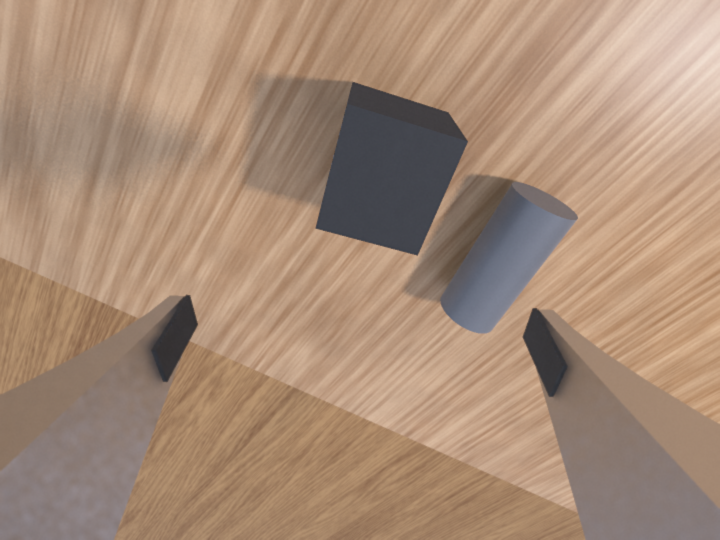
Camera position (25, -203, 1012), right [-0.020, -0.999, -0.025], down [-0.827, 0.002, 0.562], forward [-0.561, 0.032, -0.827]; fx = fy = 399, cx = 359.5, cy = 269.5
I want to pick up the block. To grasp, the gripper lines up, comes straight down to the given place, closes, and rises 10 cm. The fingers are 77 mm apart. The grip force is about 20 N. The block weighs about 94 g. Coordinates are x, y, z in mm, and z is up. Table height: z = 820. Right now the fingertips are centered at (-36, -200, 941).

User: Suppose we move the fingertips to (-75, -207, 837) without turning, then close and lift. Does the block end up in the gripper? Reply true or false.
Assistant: false
